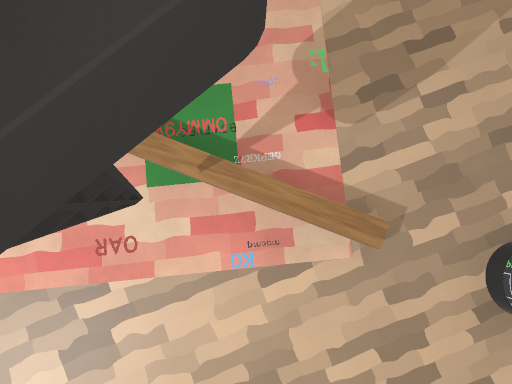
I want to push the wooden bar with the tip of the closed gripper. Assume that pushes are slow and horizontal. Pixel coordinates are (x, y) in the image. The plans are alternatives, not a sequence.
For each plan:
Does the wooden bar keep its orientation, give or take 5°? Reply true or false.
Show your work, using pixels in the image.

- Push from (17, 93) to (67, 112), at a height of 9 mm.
Center of mass: (218, 173)
Looking along the push, its line passes 1 mm left of the center of mass.
That leaves almost no lever to turn it.
Answer: true

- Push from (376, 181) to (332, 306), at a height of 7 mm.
Center of mass: (218, 173)
Looking along the push, its line passes 103 mm left of the center of mass.
Pushing on the left turns it clockwise.
Answer: false

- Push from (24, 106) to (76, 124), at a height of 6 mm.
Center of mass: (218, 173)
The line of the push goes through the center of mass.
That leaves almost no lever to turn it.
Answer: true
